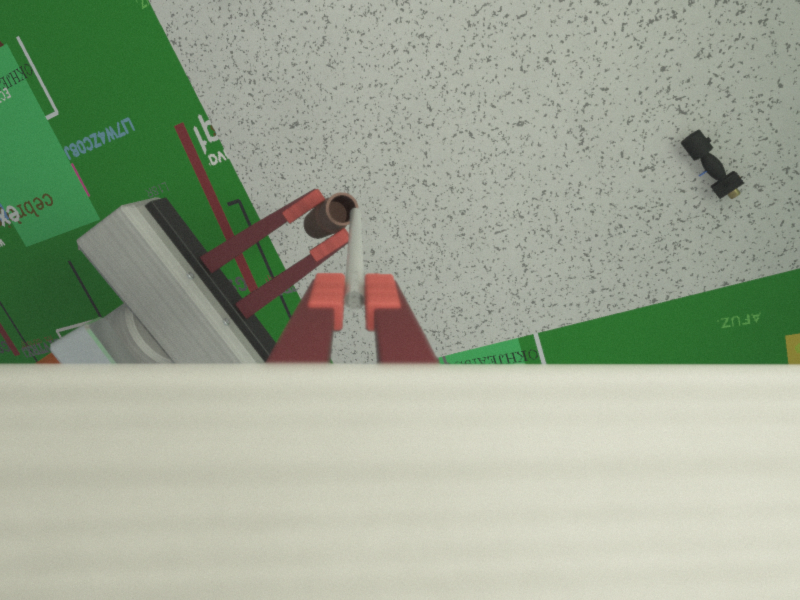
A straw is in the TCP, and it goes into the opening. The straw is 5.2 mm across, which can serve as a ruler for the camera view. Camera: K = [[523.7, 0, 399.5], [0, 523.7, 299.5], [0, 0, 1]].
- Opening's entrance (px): (342,209)
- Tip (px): (355,213)
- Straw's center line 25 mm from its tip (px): (355,221)
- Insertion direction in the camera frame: [-0.26, -0.07, 0.96]
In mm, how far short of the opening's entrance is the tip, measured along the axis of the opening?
Hard to tell from nearly end-on: about 0 to 26 mm. A look from the side would help.
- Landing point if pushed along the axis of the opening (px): (350,215)
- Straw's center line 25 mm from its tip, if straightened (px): (365,208)
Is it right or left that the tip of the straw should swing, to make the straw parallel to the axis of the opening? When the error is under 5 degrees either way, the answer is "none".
Left
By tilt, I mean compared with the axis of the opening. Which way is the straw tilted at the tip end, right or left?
Right
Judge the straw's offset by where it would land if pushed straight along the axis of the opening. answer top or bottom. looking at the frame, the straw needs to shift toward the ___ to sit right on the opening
top
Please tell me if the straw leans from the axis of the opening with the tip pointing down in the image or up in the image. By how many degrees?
Up, 14 degrees
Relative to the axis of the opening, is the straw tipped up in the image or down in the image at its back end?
Down
